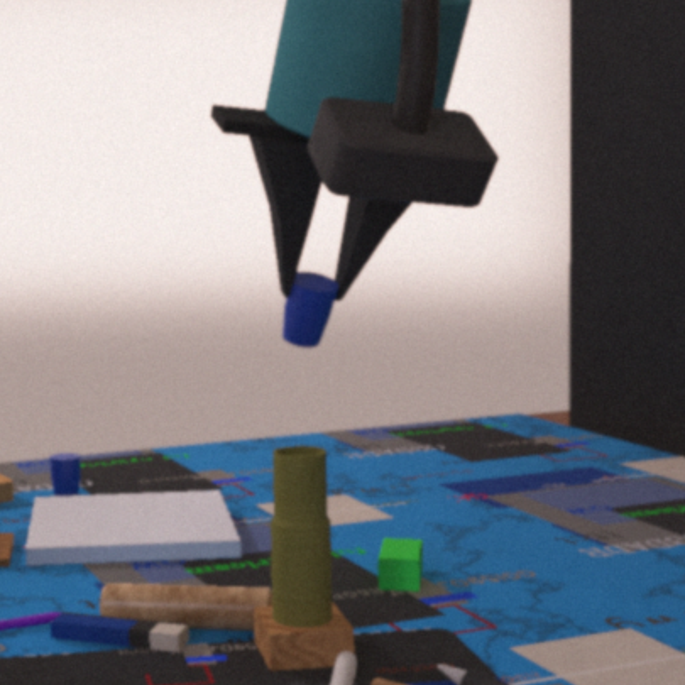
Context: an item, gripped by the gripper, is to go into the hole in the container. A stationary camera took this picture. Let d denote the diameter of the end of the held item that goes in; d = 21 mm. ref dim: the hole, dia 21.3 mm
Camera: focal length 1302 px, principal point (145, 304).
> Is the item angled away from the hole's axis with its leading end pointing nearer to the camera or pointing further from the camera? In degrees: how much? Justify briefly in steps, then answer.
If it were straight, the item would be seen about 83° from end-on
It's seen about 66° from end-on
Its top leans 83 - 66 = 17° nearer to the camera, so its leading end points further from the camera
So: 17° further

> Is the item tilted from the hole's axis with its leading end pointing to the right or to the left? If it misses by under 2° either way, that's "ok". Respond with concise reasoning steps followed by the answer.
Leading end at (300, 338)
20 mm back along its center line: (309, 298)
If it were straight, that would be at (300, 294)
The difference has a component of 9.7 px to the right
At about 2.25 px/mm, that's 9.7 / 2.25 = 4.3 mm
Its top leans asin(4.3 / 20) = 12° that way, so its leading end points to the left
So: Left
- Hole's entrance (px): (299, 451)
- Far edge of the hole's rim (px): (299, 446)
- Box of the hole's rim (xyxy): [276, 446, 322, 456]
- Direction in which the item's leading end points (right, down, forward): [-0.16, 0.90, 0.40]
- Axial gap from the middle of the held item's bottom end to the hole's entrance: 52.3 mm
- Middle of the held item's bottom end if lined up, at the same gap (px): (297, 338)
